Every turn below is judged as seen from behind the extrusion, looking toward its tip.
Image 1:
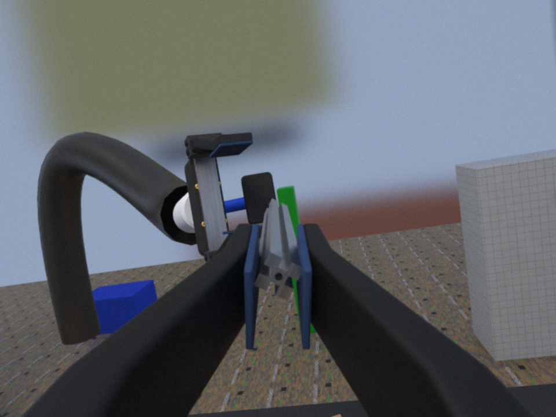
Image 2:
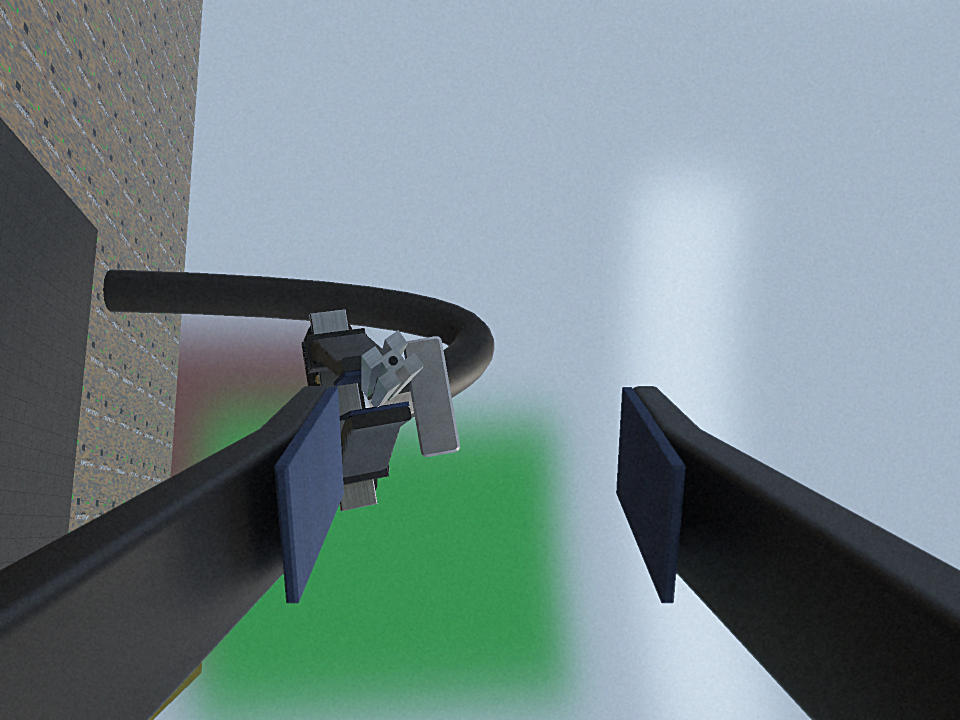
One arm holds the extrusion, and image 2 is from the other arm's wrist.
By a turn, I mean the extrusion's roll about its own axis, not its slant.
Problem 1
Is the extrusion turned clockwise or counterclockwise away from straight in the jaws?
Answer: clockwise
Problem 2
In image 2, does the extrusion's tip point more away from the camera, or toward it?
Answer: toward
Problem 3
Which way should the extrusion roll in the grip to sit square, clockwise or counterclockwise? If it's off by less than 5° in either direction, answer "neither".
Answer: counterclockwise
